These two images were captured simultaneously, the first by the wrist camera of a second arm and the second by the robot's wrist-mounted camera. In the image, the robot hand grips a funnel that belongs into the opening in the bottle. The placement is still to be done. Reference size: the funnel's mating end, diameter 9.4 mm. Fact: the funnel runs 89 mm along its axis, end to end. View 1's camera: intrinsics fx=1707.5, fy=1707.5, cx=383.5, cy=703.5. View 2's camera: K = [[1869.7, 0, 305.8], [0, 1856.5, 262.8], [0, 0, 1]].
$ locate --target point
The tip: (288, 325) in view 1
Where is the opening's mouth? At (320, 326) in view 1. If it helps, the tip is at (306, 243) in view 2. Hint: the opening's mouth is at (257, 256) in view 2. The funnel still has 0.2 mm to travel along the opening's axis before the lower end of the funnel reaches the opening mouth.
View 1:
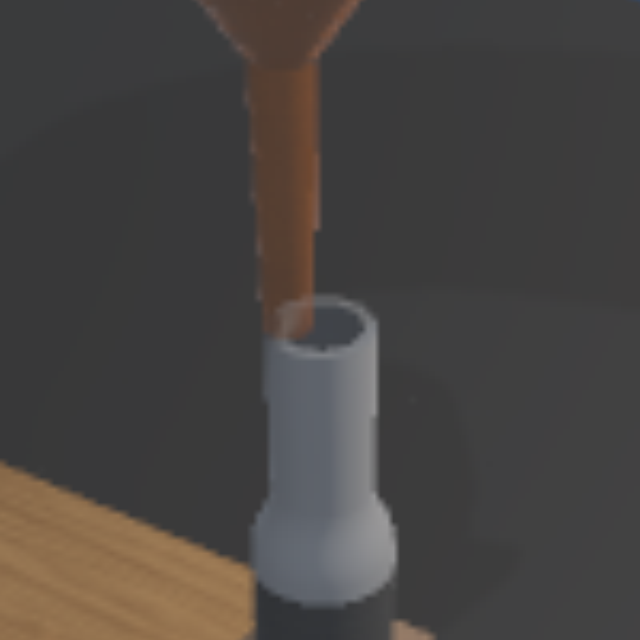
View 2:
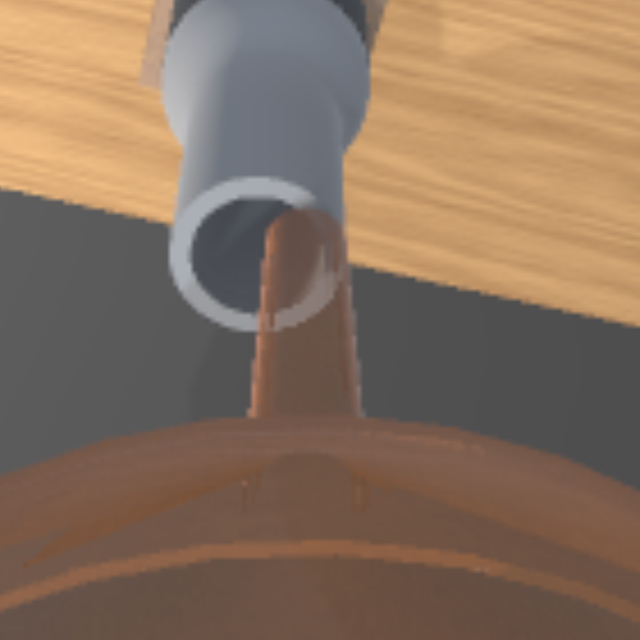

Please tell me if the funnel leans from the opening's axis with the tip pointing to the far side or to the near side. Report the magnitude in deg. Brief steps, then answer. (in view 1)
If it were straight, the funnel would be seen about 58° from end-on
It's seen about 58° from end-on
Its tail end leans 58 - 58 = 0°
Final answer: 0°

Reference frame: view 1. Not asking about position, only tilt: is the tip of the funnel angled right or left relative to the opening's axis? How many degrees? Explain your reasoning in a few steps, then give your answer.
Tip at (288, 325)
30 mm back along its center line: (282, 131)
If it were straight, that would be at (282, 131)
The difference has a component of 0.0 px left
At about 7.47 px/mm, that's 0.0 / 7.47 = 0.0 mm
Its tail end leans asin(0.0 / 30) = 0° that way
Final answer: 0°
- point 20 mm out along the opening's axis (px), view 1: (319, 201)
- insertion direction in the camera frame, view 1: [-0.02, 0.71, 0.70]
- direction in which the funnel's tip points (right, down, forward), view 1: [-0.02, 0.71, 0.70]
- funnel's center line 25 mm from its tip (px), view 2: (306, 385)
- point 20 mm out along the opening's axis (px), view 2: (252, 367)
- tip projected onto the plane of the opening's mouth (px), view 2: (306, 242)
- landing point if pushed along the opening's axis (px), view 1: (288, 326)
